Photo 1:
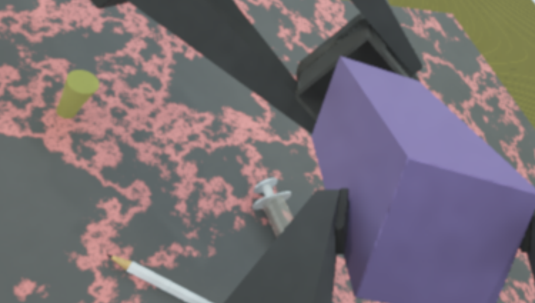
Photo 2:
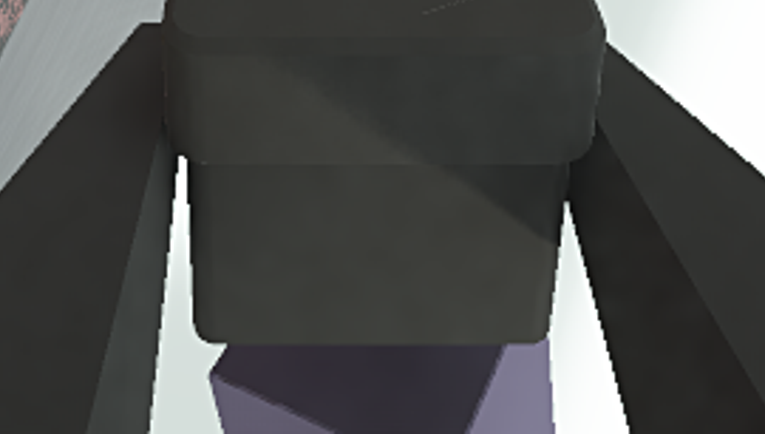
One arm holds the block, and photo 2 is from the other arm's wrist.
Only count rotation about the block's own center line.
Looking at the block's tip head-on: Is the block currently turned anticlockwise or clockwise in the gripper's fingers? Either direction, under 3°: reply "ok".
anticlockwise

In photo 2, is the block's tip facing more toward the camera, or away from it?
toward

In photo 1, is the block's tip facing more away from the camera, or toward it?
away
